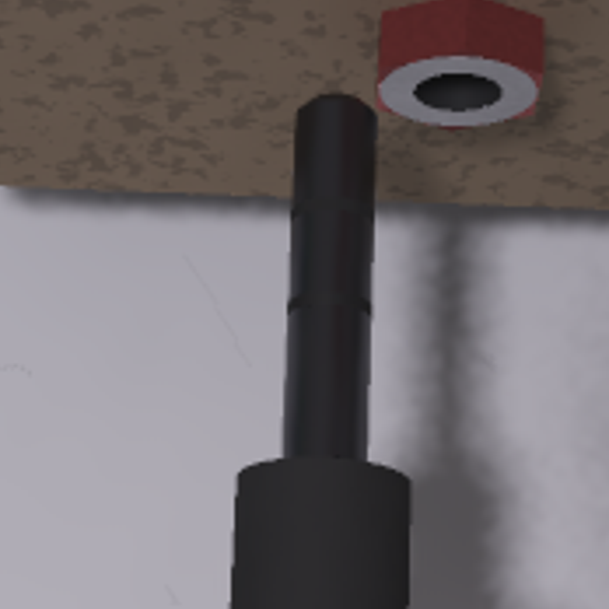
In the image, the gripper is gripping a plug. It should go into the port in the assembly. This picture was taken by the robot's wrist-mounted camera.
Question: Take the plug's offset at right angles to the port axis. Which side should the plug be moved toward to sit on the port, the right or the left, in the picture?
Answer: right
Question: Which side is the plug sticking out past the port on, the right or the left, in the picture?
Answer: left
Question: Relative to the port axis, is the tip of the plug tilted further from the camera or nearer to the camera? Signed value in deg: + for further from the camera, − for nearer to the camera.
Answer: 0.0
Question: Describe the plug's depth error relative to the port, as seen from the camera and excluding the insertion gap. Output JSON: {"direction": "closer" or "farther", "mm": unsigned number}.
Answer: {"direction": "closer", "mm": 1.5}
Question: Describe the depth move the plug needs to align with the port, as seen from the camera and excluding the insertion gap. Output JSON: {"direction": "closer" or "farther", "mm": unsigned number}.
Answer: {"direction": "farther", "mm": 1.5}
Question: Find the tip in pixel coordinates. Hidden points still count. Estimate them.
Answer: [336, 105]
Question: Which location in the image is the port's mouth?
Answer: [458, 92]
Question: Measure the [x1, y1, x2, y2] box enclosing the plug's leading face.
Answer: [308, 93, 365, 117]
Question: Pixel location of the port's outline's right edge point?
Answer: [502, 93]
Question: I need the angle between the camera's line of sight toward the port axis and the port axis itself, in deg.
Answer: 64.2
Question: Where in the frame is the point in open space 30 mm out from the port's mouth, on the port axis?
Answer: [452, 462]
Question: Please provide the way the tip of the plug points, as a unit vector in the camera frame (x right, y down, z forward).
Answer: [0.04, -0.95, 0.32]
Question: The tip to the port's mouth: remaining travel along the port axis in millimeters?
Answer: 2.1 mm
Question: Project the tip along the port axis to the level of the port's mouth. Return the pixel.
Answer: [337, 81]
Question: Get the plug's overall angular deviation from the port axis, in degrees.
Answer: 0.0
